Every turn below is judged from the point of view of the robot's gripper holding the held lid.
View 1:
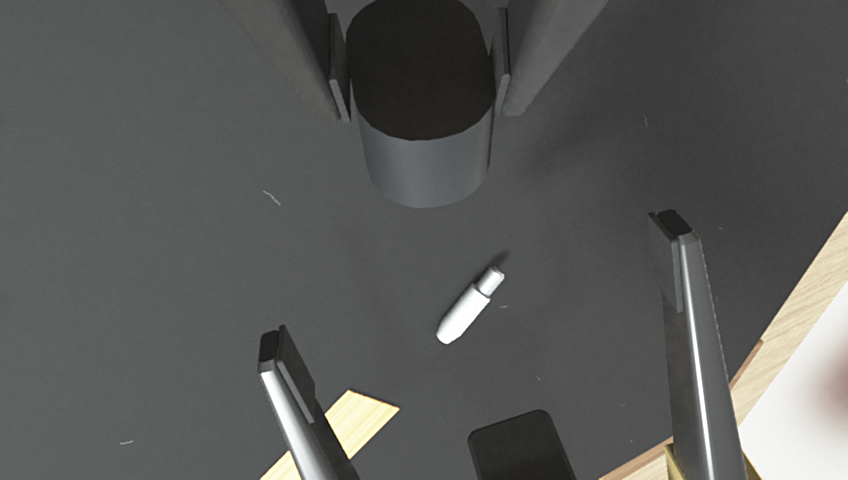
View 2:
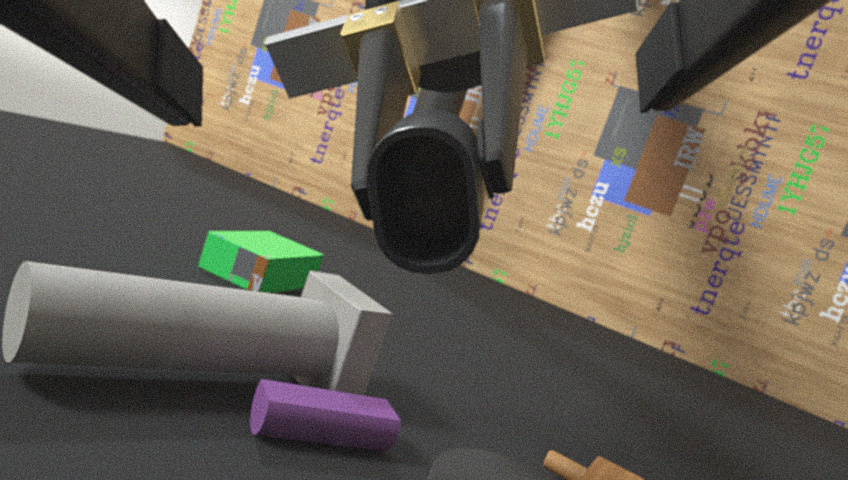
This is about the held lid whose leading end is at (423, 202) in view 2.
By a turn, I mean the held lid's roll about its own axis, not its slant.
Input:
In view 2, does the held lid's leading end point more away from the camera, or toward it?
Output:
Toward
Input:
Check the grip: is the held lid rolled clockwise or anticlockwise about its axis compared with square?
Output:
Anticlockwise
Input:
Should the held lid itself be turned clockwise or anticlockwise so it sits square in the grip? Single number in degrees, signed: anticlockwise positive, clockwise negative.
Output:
-8
